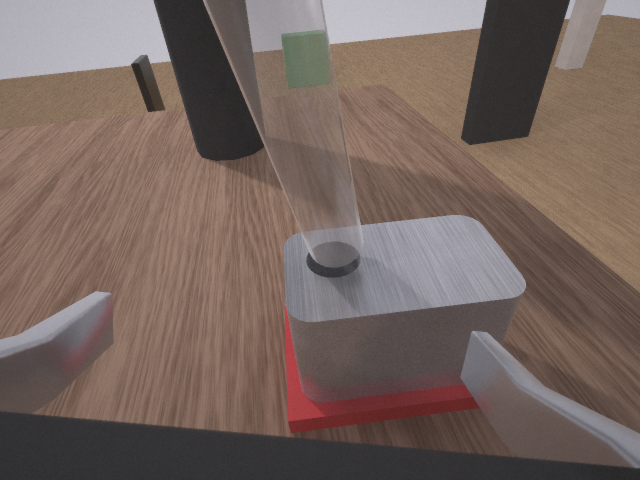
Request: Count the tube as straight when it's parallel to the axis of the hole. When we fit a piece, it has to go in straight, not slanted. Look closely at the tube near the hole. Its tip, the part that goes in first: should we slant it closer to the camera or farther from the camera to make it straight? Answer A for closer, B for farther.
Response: A

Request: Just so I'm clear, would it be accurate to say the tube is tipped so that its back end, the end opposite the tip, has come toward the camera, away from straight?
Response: Yes

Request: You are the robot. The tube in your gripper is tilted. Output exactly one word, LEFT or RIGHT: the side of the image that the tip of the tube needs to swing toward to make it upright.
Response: LEFT

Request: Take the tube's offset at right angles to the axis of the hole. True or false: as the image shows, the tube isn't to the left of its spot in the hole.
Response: True

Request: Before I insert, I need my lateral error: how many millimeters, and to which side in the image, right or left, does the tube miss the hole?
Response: 1.3 mm, right

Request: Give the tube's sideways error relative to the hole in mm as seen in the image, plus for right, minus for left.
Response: +1.3 mm
